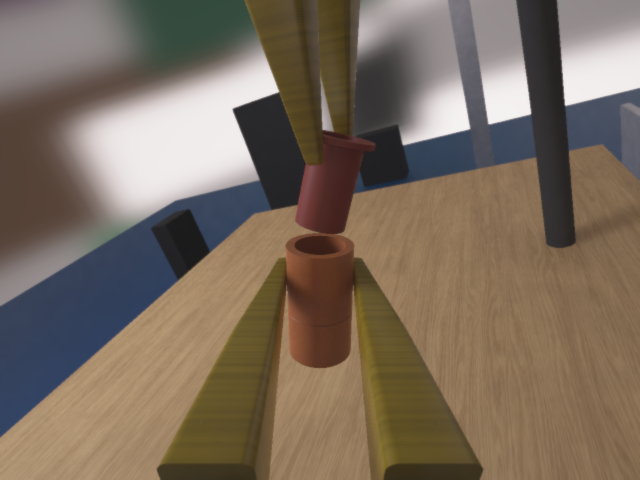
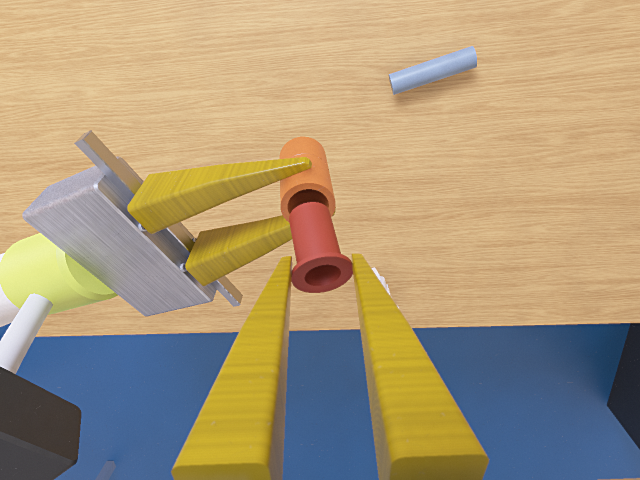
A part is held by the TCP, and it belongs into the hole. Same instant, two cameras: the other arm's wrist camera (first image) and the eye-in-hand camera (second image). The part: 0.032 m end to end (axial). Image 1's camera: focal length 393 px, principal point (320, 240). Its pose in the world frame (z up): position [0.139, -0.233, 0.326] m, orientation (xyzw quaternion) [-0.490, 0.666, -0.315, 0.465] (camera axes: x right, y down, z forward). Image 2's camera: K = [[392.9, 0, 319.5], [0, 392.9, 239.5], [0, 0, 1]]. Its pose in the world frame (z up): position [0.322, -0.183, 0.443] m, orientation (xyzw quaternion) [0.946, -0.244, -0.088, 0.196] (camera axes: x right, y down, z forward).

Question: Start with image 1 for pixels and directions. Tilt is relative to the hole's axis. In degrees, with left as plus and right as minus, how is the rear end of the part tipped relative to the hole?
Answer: -11.9°
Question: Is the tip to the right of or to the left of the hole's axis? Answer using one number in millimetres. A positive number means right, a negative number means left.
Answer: 0.0
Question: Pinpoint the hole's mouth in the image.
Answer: (320, 244)
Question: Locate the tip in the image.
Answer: (320, 224)
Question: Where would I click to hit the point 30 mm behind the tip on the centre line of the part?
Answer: (337, 143)
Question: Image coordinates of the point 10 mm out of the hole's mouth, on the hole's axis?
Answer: (320, 219)
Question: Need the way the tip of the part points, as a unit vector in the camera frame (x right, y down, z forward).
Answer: [-0.21, 0.92, 0.34]
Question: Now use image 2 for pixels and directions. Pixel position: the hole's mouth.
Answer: (308, 206)
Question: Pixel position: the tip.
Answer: (309, 216)
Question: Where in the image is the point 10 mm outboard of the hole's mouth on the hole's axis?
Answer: (309, 219)
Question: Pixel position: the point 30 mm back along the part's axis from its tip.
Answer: (321, 270)
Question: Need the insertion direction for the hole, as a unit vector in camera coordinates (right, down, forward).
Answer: [-0.09, -0.64, 0.76]
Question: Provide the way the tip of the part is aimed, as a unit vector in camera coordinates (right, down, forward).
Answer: [-0.18, -0.76, 0.62]
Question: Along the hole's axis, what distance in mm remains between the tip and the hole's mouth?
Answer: 8.1 mm
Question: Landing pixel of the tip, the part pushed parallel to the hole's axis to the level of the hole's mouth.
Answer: (308, 206)
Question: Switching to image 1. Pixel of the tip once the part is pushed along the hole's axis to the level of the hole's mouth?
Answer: (320, 244)
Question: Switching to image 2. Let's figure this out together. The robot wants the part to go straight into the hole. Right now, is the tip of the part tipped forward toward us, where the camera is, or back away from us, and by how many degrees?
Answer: Forward toward us, 10.9 degrees.
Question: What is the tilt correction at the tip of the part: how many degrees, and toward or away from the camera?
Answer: 10.9° away from the camera
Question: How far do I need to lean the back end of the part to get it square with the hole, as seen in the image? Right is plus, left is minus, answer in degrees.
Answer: -4.7°
